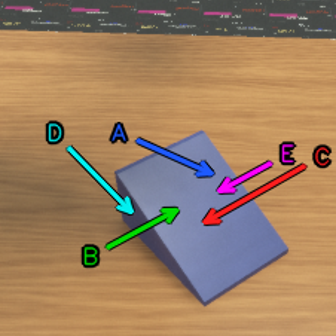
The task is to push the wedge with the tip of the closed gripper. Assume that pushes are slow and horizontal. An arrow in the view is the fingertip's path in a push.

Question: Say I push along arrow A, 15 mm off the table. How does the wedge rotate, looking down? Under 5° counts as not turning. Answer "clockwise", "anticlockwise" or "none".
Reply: clockwise
